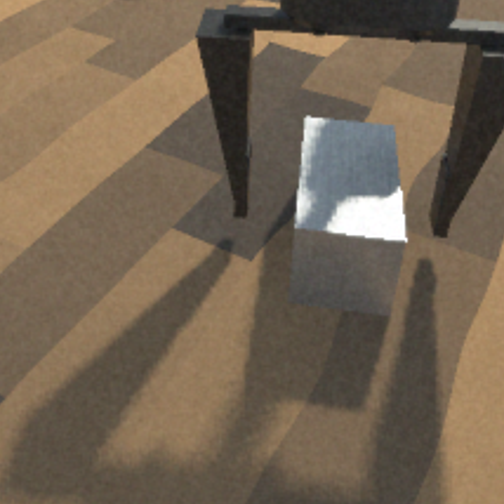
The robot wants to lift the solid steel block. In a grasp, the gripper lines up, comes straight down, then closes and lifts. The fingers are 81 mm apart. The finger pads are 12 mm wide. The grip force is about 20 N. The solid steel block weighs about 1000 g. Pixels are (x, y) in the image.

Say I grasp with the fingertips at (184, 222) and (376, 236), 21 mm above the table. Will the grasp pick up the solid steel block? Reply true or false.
false
